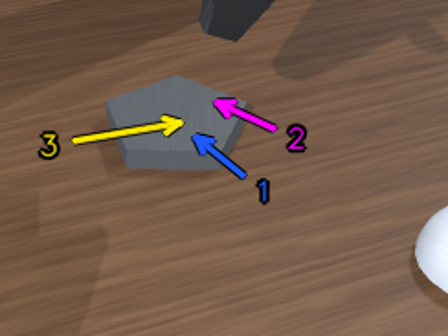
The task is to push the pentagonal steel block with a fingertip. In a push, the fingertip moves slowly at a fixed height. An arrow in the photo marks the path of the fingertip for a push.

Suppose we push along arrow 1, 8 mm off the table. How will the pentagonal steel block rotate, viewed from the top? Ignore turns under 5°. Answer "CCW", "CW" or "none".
none
